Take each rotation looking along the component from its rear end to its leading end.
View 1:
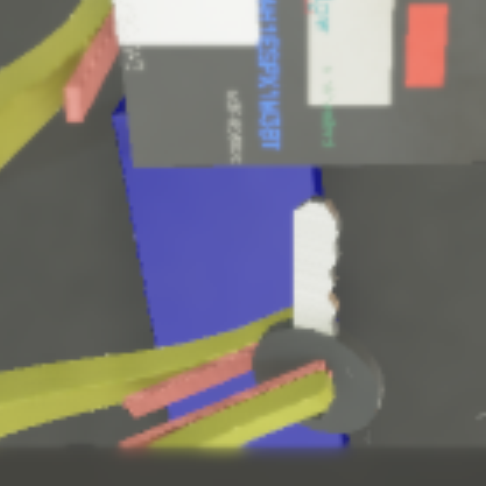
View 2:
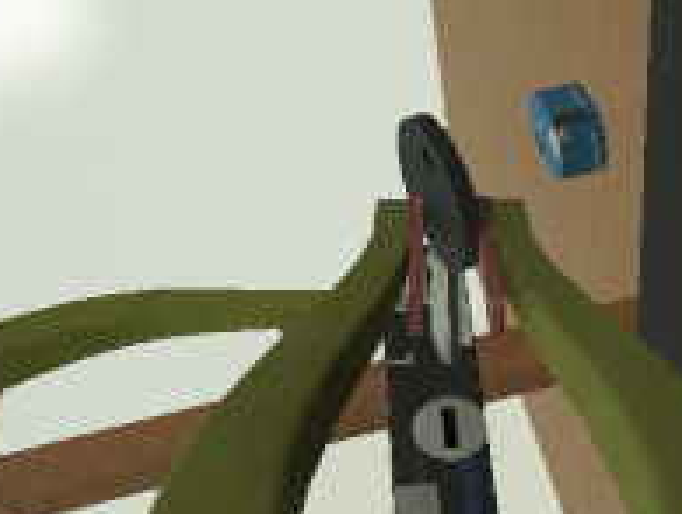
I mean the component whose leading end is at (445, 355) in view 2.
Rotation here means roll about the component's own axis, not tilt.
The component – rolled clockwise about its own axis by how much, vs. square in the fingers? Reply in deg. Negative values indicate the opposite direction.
-25
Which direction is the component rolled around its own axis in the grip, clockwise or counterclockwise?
counterclockwise
